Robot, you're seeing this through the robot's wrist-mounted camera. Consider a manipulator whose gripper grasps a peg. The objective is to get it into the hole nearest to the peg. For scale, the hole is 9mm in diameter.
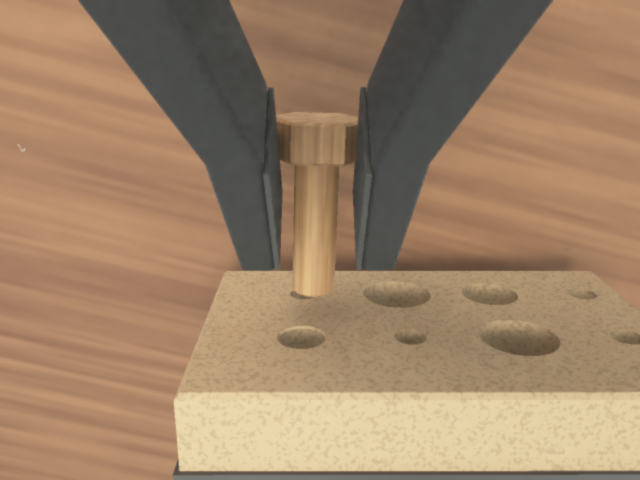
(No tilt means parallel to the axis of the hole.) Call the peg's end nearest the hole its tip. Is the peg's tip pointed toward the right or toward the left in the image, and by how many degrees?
Toward the left, 2°
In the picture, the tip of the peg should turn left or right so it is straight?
right
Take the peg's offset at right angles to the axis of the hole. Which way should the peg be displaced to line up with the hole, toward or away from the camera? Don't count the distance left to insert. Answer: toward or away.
toward
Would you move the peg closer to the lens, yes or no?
Yes
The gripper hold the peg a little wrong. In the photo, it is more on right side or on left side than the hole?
Right side
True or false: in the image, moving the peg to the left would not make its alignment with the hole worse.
True
